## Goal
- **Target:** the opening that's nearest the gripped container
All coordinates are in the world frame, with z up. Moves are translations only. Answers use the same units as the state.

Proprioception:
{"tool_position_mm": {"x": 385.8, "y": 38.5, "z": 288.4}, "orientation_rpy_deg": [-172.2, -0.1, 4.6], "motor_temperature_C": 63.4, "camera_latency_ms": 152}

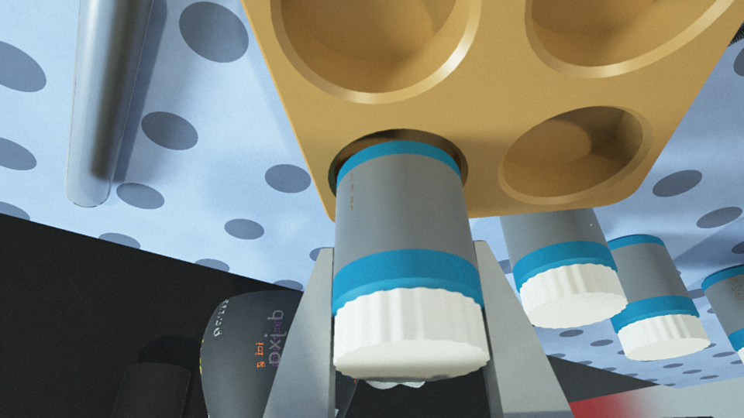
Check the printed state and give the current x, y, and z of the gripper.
{"x": 385.8, "y": 38.5, "z": 288.4}
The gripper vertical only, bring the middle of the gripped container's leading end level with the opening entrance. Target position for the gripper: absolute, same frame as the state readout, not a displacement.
{"x": 385.8, "y": 38.5, "z": 288.2}
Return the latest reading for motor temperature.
63.4 C
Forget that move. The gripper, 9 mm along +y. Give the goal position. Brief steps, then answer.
Now at {"x": 385.8, "y": 38.5, "z": 288.4}
Move by {"x": 0.0, "y": 9.0, "z": 0.0}
x: 385.8 + 0.0 = 385.8
y: 38.5 + 9.0 = 47.5
z: 288.4 + 0.0 = 288.4
Answer: {"x": 385.8, "y": 47.5, "z": 288.4}
